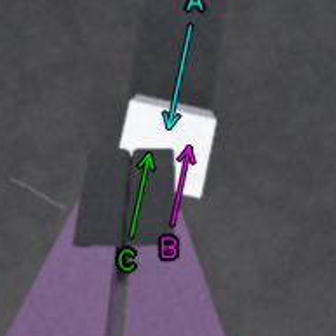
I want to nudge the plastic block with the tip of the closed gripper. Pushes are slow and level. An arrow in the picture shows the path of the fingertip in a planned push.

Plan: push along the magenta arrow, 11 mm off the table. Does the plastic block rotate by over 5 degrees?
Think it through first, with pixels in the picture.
The push goes from [172, 225] to [189, 147].
In the picture, it goes mostly up.
The center of mass is at [166, 141].
The push's line passes right of the center of mass.
Pushing up, right of the center of mass, turns it counterclockwise.
Answer: Yes
